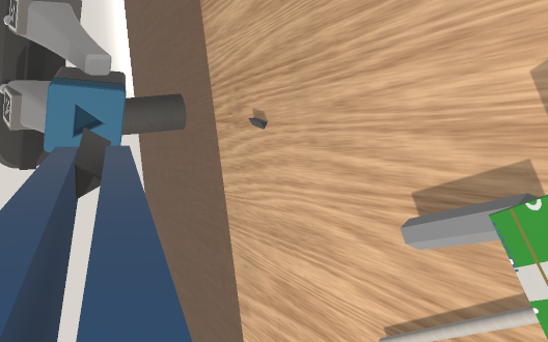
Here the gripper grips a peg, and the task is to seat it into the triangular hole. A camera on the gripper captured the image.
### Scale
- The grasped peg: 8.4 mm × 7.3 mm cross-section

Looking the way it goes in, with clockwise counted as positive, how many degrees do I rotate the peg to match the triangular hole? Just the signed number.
+6.6
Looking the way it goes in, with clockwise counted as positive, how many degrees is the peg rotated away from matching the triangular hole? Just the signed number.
-6.6
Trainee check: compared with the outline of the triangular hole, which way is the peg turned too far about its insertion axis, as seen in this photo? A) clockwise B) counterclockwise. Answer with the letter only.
B
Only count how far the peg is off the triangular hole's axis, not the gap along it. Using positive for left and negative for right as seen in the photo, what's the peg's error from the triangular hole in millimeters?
-3.8 mm
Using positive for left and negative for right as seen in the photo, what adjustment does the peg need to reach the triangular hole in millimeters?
+3.8 mm
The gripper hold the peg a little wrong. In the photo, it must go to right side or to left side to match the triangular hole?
Left side
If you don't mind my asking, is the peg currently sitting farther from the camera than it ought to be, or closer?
closer
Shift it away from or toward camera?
Away
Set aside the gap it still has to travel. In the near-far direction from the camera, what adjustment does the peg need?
Move it farther from the camera.
